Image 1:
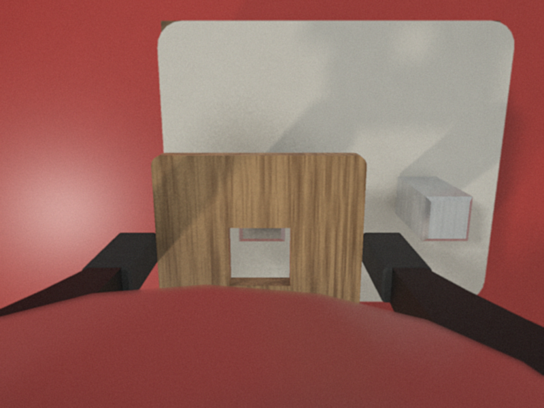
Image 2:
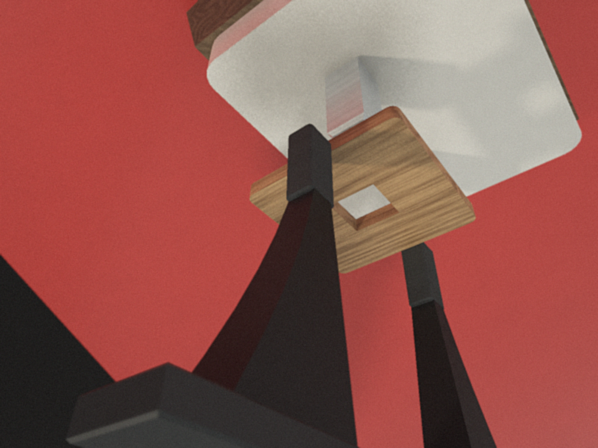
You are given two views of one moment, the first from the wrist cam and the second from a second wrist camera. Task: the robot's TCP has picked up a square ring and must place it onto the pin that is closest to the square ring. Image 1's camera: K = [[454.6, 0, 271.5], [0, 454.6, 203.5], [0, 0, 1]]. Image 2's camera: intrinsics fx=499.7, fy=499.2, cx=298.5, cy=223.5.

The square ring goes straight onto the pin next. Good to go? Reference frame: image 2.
Yes. It's lined up and straight, so guide it straight on.
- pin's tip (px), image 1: (261, 220)
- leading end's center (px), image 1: (260, 250)
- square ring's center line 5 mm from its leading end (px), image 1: (259, 257)
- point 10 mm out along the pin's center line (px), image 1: (261, 230)
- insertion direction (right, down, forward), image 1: [0.00, -0.25, 0.97]
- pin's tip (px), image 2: (357, 139)
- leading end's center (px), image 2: (363, 196)
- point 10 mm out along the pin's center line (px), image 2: (359, 159)
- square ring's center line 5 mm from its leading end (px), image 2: (364, 209)
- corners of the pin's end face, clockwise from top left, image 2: (332, 136), (362, 119), (381, 141), (352, 157)
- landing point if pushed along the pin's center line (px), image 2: (357, 139)
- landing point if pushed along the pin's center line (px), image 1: (262, 220)
